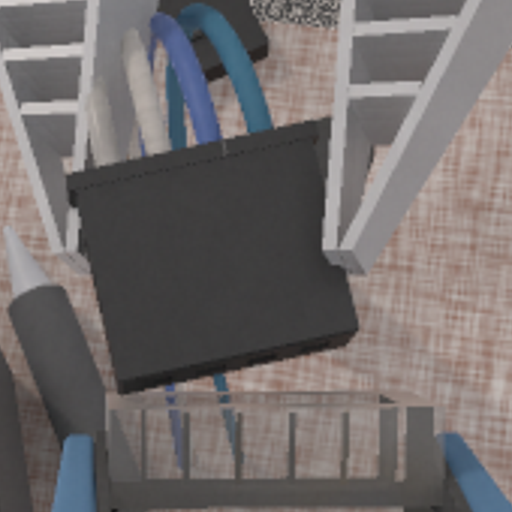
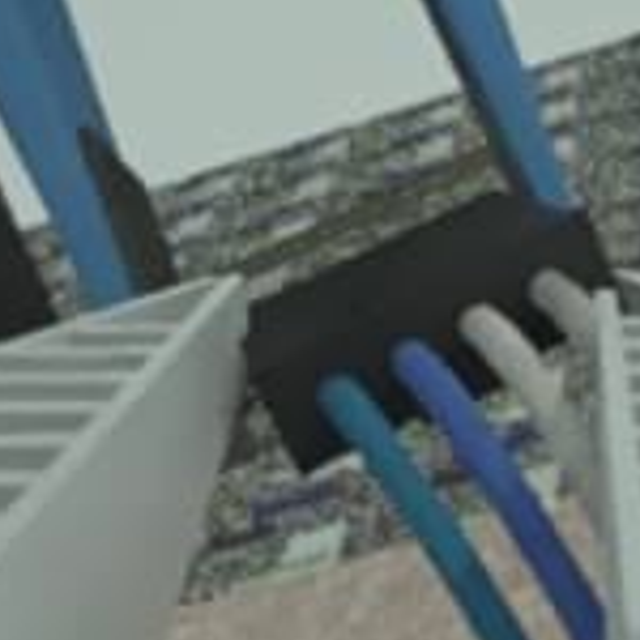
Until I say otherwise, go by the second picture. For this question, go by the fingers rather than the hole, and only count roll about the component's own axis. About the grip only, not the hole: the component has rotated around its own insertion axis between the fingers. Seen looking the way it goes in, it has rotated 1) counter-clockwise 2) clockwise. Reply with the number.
1
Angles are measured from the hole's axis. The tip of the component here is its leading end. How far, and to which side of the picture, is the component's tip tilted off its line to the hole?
18° to the left
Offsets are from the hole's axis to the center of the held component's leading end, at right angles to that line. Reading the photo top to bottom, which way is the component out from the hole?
Toward the top
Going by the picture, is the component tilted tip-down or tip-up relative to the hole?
tip-up
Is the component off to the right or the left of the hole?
It's off to the right.
